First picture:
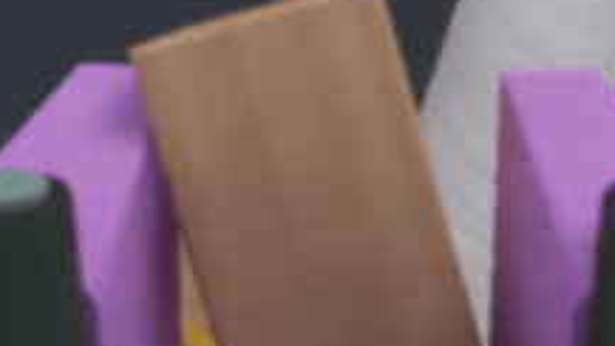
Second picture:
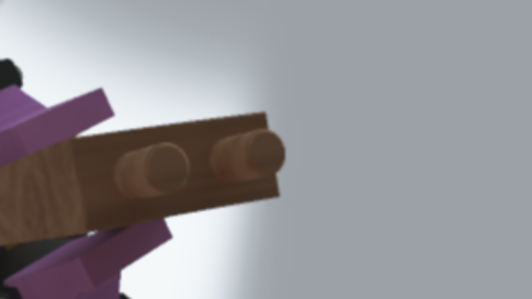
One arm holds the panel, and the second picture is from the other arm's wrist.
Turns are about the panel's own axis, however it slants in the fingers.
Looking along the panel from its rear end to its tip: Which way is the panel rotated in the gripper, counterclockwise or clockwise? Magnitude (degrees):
counterclockwise, 16 degrees

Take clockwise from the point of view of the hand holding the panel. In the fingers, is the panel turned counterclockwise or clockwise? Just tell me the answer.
counterclockwise

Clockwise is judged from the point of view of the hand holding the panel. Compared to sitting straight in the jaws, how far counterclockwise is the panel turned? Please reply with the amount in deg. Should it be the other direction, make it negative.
16

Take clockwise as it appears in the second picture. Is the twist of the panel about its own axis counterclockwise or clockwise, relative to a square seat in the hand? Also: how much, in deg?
clockwise, 16 degrees
